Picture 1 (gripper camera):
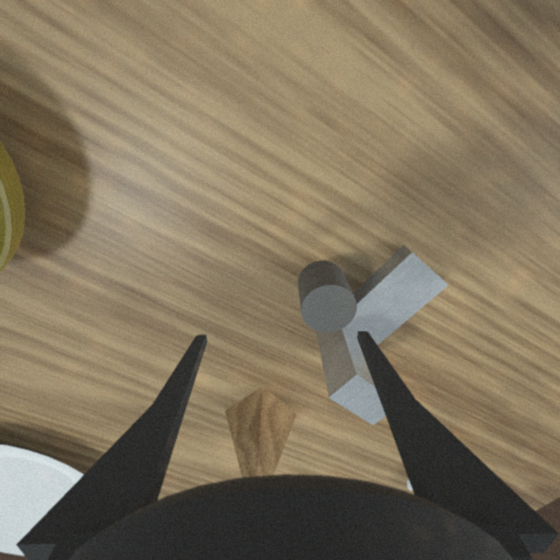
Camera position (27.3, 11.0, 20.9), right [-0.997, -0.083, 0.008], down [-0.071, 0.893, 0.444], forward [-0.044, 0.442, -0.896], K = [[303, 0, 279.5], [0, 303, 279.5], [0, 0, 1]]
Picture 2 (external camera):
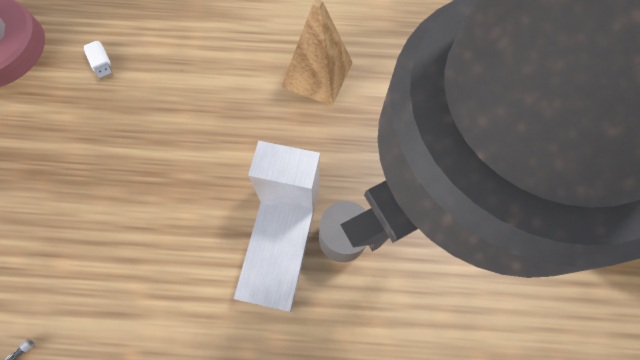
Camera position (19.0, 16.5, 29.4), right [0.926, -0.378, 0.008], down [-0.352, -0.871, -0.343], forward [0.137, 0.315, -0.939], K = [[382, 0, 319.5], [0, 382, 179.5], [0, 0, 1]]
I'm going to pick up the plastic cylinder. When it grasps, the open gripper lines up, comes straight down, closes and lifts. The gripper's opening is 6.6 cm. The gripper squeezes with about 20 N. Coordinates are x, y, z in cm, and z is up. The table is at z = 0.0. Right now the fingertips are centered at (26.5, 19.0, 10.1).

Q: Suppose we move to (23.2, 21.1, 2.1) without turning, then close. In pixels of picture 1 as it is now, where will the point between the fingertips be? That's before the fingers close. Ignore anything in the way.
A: (324, 294)

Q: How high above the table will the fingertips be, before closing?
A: 2.1 cm

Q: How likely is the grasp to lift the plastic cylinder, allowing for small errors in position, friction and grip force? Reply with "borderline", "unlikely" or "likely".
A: likely
